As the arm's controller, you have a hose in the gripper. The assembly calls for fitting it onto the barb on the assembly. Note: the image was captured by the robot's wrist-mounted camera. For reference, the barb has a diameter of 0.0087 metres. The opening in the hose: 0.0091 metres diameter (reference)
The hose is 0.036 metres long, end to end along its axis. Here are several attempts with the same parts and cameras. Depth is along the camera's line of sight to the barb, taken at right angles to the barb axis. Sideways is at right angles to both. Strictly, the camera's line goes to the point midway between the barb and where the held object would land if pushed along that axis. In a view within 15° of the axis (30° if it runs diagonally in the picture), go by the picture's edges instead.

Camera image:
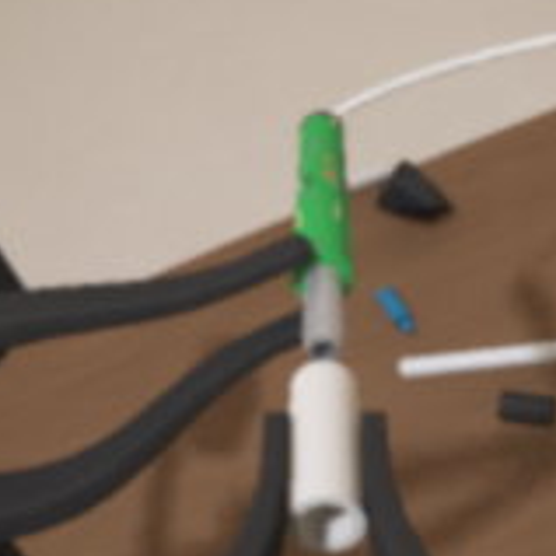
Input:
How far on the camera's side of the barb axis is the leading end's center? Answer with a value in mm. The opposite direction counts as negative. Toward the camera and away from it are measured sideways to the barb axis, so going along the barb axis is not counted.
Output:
0.0
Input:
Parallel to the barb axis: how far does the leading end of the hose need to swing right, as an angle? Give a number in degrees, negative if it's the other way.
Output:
0
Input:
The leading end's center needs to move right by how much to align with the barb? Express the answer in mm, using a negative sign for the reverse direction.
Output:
0.0
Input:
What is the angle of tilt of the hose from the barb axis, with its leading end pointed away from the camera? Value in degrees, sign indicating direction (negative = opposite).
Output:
0
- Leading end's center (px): (324, 387)
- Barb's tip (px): (323, 351)
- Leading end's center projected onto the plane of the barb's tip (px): (323, 351)

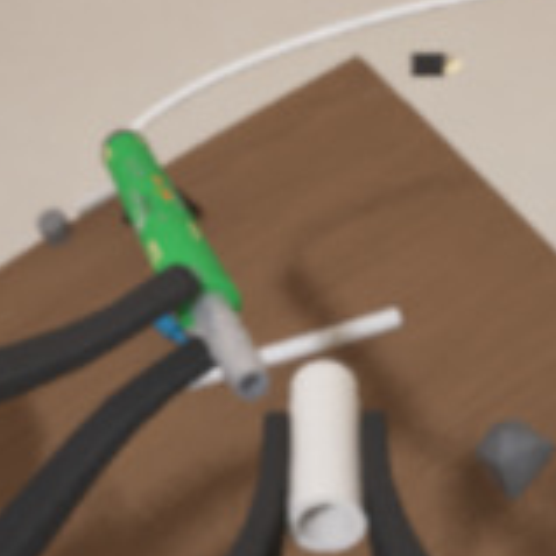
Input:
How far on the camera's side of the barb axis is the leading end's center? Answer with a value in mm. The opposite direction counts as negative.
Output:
-6.9
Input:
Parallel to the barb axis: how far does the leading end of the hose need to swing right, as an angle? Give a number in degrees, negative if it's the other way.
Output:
-19
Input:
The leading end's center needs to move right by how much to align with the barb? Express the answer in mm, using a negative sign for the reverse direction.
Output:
-11.1
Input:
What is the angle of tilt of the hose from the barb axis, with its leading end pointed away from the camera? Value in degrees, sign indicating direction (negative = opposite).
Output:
10
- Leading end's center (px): (324, 387)
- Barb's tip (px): (252, 384)
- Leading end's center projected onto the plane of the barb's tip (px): (317, 377)

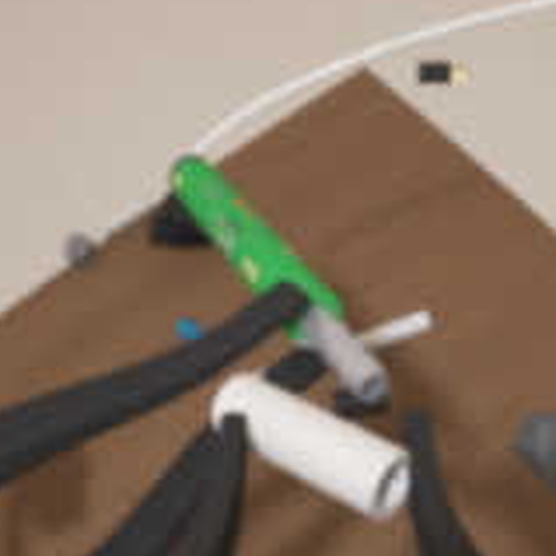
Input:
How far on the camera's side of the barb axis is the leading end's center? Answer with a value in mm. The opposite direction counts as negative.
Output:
20.4
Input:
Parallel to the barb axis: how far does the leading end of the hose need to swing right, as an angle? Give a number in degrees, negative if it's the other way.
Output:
22
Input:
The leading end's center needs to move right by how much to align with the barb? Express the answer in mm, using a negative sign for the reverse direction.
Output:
23.2
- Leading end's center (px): (235, 404)
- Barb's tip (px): (373, 387)
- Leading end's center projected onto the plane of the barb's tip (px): (230, 396)

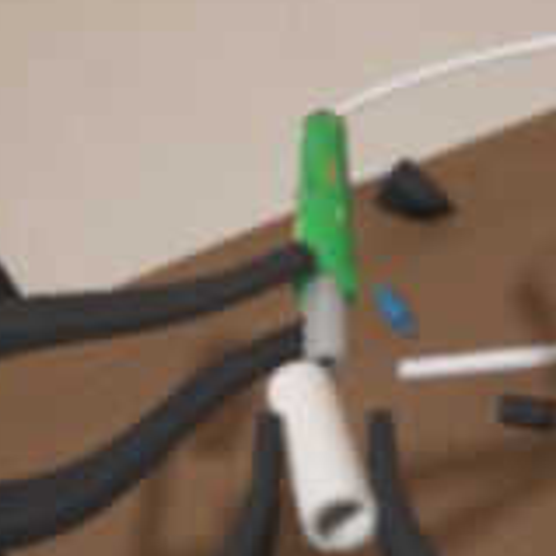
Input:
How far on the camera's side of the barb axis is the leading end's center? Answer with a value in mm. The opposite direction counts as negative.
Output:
-2.1
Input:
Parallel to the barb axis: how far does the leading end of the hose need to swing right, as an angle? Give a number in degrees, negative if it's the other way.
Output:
11
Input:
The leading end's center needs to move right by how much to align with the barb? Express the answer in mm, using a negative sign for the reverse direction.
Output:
5.0
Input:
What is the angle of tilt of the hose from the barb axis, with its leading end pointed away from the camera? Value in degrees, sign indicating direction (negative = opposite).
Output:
1
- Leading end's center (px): (300, 388)
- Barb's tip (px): (326, 367)
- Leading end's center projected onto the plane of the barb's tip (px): (300, 376)

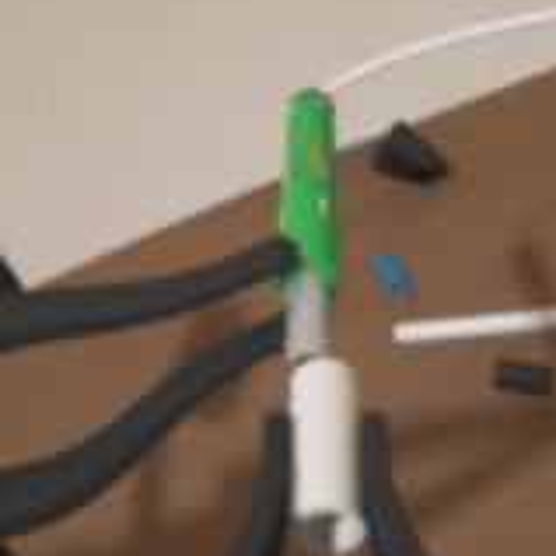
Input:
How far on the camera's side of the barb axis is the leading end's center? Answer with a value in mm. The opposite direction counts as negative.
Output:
-0.3
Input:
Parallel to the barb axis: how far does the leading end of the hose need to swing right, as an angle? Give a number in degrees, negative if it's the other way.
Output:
0
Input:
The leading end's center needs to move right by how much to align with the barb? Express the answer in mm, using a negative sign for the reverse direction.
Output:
-3.3
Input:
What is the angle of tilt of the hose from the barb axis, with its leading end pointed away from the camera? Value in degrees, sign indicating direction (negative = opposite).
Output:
0
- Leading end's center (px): (324, 383)
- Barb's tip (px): (307, 367)
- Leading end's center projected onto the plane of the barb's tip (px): (324, 368)

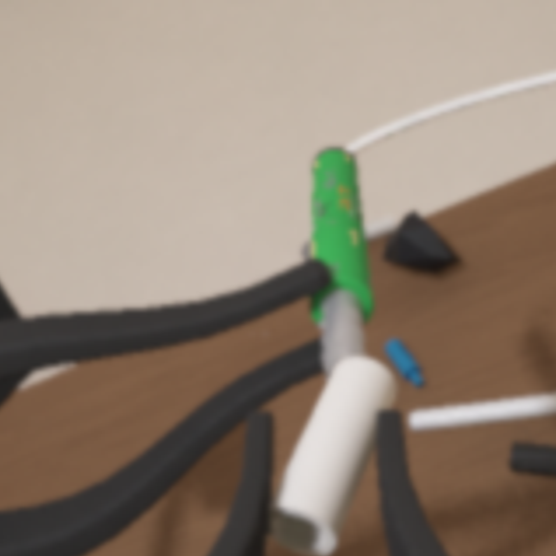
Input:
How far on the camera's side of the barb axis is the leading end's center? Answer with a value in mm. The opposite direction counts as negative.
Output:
0.7
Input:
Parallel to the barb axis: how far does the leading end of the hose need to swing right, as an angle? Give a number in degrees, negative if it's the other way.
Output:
-20
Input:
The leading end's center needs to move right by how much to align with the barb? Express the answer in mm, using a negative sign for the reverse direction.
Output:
-3.7
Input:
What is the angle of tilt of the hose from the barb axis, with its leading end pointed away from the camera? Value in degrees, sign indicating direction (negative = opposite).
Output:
-12
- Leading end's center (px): (365, 381)
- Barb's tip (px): (345, 375)
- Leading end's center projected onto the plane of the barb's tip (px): (364, 370)

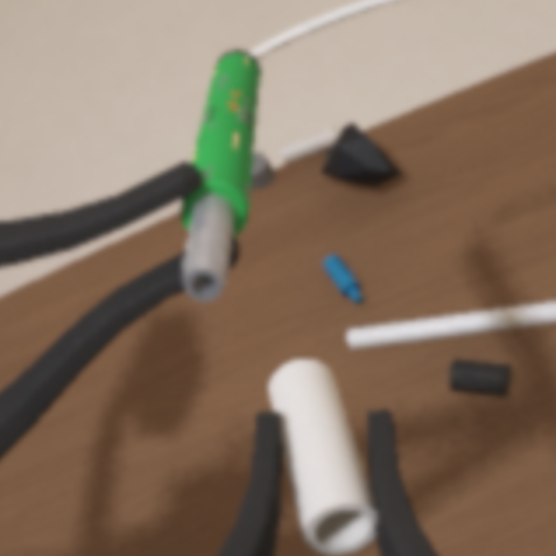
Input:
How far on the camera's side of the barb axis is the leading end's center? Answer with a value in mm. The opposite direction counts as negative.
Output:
-20.0
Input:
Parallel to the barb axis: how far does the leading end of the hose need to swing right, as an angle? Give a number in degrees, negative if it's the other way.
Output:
9
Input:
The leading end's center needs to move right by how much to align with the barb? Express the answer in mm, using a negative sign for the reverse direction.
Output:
-18.6
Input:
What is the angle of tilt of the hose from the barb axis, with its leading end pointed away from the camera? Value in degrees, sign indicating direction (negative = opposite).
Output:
-3
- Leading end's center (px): (301, 384)
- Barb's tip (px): (203, 285)
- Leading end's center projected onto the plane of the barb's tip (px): (301, 381)

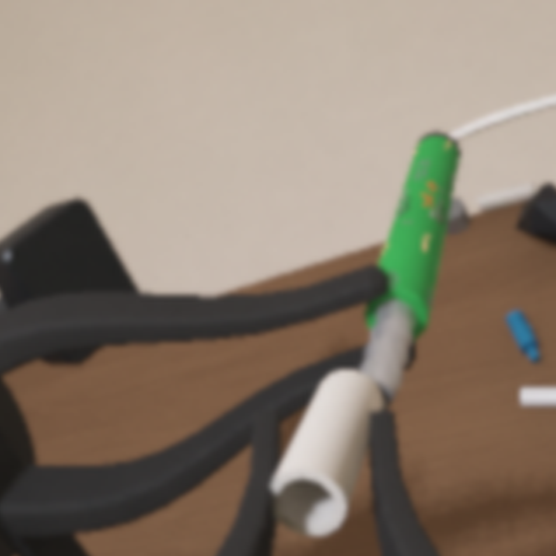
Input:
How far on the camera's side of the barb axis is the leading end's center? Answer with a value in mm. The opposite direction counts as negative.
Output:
-1.4
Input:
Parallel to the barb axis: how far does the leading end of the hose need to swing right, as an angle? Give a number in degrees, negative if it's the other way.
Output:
-3
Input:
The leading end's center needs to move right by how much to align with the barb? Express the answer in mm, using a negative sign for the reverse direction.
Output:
4.5
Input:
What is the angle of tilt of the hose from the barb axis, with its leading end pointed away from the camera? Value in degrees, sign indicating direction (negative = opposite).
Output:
10
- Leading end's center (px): (350, 398)
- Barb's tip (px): (376, 396)
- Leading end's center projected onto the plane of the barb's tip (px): (351, 395)
